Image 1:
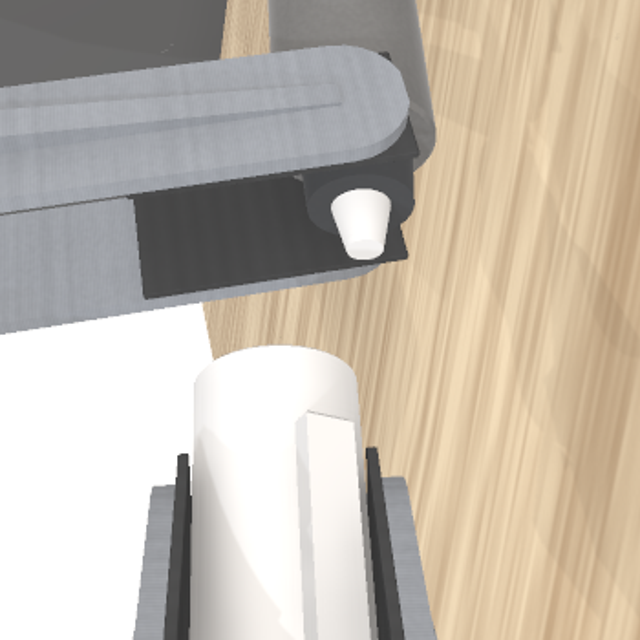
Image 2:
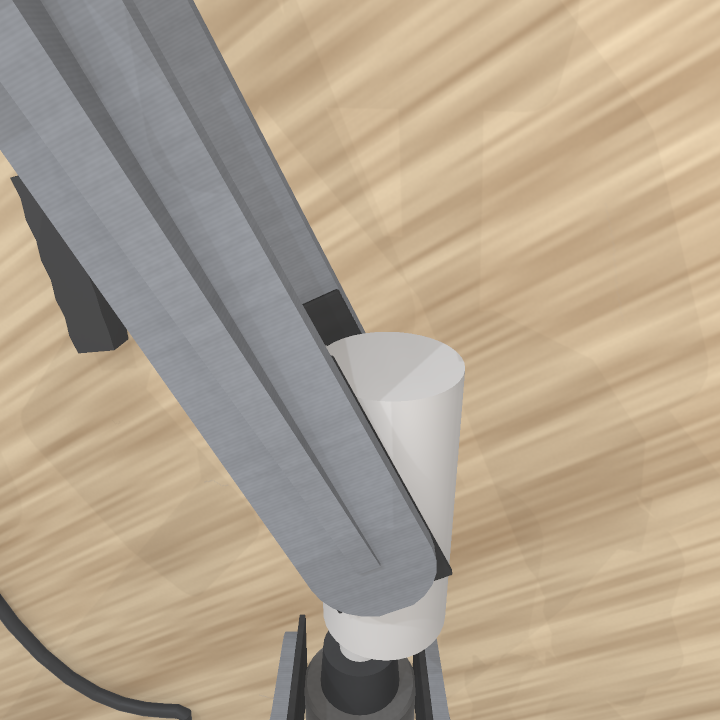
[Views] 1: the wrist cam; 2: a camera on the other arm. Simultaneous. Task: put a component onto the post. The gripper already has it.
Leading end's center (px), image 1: (275, 383)
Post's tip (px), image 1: (365, 249)
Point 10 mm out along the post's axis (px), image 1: (372, 325)
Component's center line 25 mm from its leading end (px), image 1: (283, 621)
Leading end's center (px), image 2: (384, 609)
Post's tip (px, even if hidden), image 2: (360, 620)
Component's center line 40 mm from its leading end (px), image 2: (389, 379)
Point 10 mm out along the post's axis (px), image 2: (360, 578)
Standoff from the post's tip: 14.8 mm
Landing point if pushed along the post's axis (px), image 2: (382, 675)
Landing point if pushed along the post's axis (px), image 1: (271, 269)
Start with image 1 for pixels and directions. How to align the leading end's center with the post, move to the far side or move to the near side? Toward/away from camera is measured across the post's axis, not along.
Near side
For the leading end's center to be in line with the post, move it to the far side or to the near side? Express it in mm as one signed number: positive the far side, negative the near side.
-3.2
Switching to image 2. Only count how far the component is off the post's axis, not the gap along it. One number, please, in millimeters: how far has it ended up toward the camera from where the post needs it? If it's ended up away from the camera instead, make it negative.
+11.2 mm
